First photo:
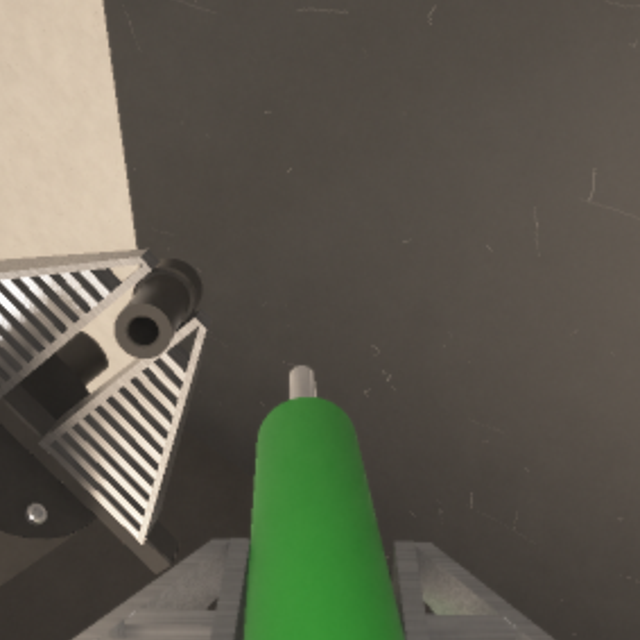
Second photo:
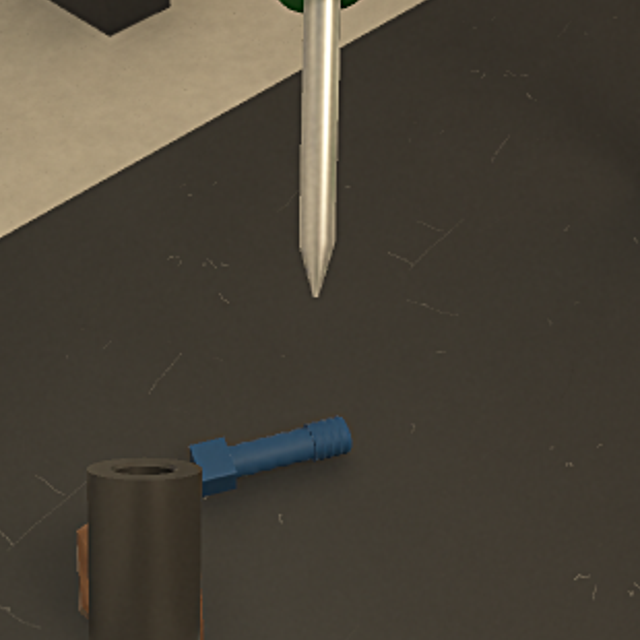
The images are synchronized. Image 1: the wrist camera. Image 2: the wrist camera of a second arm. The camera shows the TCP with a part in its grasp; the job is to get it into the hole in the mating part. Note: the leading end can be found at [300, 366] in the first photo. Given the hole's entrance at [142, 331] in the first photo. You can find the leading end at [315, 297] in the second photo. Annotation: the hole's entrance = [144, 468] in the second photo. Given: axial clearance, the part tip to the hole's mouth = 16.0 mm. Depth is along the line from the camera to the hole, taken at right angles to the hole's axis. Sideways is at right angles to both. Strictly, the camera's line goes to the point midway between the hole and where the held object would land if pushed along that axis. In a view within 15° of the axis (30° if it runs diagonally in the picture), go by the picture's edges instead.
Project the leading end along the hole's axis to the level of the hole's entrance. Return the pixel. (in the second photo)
[310, 433]
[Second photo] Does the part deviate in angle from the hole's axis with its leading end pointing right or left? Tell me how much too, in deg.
Right, 1°
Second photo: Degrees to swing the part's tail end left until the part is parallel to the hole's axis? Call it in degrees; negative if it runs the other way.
-1
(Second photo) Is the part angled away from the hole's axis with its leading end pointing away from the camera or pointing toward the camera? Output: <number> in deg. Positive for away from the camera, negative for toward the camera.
-3
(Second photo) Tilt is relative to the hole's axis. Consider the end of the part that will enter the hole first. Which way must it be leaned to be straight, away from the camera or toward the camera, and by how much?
Away from the camera, 3°
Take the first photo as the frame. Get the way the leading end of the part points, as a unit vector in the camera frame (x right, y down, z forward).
[-0.06, -0.28, 0.96]
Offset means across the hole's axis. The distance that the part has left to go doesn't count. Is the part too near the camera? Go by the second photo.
No
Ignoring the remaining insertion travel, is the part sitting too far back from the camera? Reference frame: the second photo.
Yes.
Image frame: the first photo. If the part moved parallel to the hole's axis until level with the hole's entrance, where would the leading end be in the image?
[302, 339]
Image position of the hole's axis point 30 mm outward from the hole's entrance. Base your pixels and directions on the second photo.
[144, 124]
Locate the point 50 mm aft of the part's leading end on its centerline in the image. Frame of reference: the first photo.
[311, 495]
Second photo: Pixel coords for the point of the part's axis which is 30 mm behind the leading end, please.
[321, 23]
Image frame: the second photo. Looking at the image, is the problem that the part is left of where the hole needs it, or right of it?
It's right of it.
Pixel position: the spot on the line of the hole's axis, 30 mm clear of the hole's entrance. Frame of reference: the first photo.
[105, 387]
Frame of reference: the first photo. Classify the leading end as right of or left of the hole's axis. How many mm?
Right, 28.0 mm
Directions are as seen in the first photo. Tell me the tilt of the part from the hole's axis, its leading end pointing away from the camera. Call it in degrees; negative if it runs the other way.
3
